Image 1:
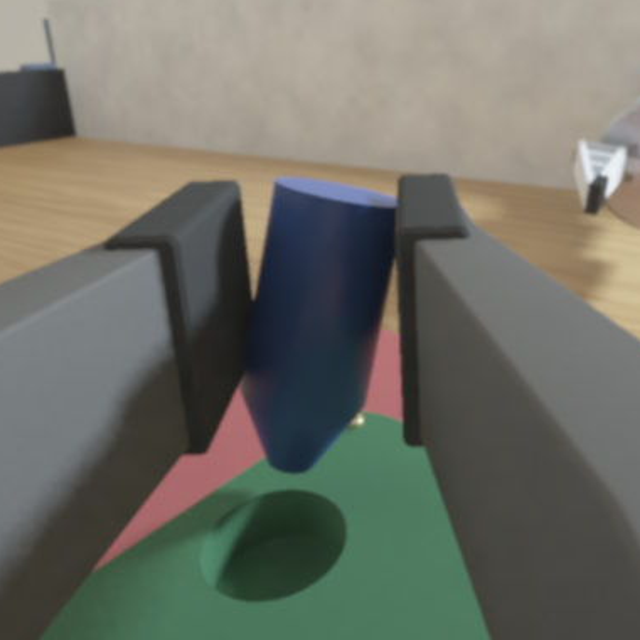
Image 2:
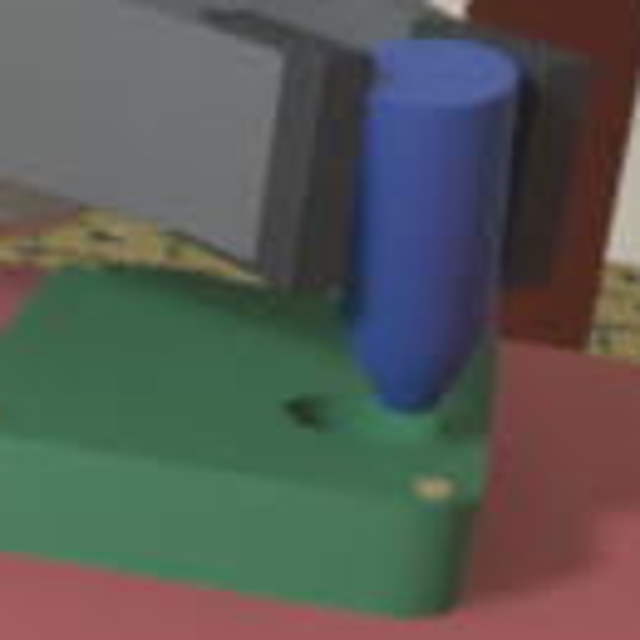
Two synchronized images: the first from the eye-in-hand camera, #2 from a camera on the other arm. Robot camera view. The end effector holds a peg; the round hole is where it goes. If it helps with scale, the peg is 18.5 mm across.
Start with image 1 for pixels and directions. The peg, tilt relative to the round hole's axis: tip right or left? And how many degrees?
Left, 15.0°
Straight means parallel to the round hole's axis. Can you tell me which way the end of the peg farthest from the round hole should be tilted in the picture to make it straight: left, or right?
Left
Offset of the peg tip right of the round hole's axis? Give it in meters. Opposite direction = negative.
0.003
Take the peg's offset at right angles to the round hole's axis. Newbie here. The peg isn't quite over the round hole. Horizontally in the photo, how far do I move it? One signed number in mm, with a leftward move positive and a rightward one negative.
+3 mm
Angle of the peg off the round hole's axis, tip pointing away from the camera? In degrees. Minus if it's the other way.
-4.6
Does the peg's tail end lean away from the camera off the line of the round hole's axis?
Yes
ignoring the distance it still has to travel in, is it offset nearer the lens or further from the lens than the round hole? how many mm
further from the lens, 9 mm
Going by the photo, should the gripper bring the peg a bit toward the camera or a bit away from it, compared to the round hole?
A bit toward the camera, 9 mm.
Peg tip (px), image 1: (291, 459)
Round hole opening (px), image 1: (275, 539)
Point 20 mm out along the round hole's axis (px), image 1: (260, 412)
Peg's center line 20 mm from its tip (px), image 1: (315, 332)
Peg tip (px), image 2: (410, 399)
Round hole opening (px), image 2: (363, 418)
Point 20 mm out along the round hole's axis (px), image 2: (391, 257)
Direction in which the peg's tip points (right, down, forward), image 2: [0.03, 0.81, 0.59]
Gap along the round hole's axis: 0.005 m
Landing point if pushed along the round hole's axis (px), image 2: (402, 443)
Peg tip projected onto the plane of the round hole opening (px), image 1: (294, 490)
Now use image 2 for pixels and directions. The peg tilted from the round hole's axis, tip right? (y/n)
Yes
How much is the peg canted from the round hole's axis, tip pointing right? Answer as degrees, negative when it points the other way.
5.6
